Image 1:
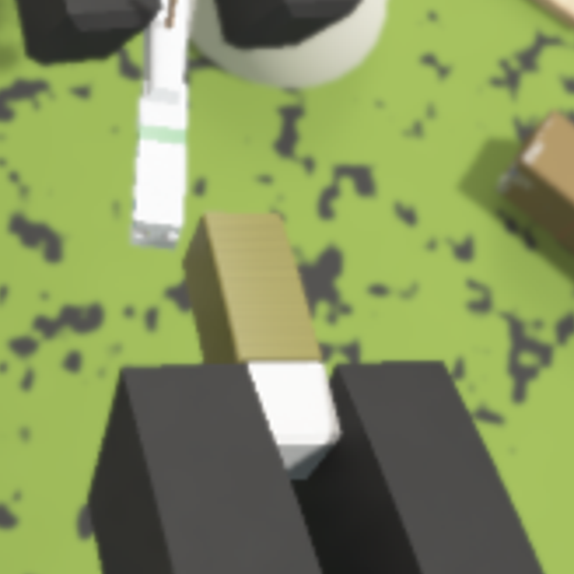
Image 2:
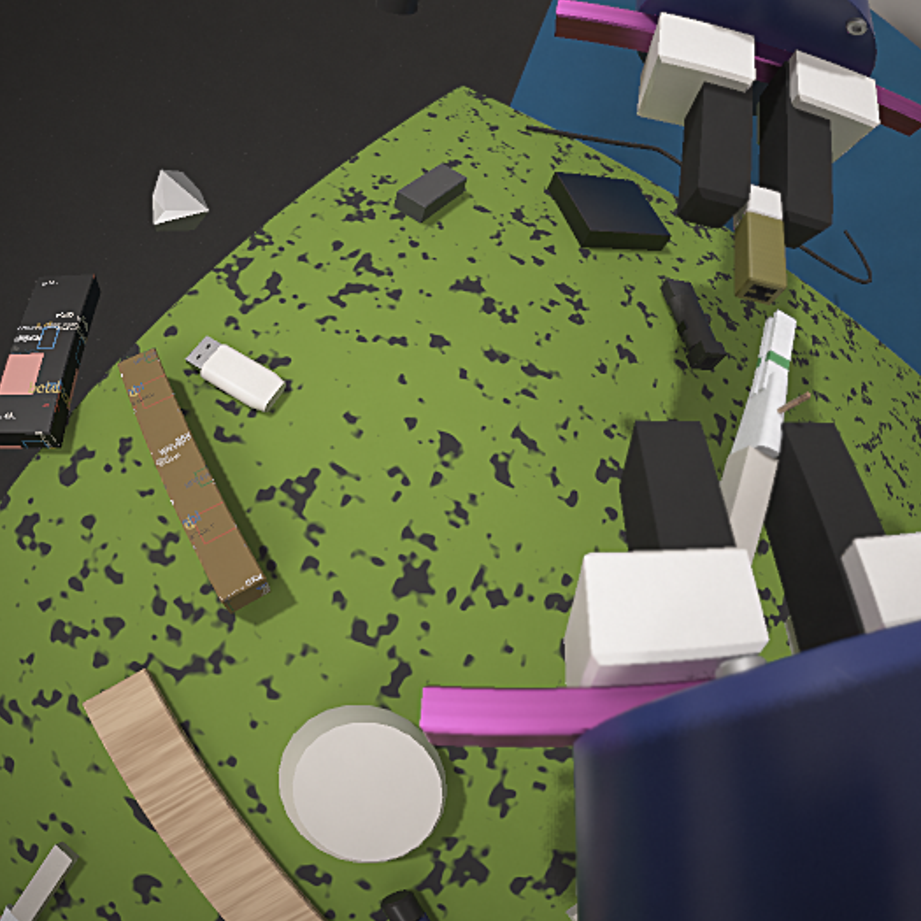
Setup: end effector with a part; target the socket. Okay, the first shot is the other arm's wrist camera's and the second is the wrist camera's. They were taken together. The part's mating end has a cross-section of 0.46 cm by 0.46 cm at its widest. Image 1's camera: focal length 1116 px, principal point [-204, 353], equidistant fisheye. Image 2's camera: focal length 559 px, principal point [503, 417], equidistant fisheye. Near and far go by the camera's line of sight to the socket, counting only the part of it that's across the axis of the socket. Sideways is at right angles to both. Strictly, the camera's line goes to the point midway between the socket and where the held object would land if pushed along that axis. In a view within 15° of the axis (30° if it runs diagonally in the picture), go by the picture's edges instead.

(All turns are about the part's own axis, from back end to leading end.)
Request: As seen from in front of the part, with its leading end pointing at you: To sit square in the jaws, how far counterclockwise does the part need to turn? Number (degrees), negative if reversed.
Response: -9.0
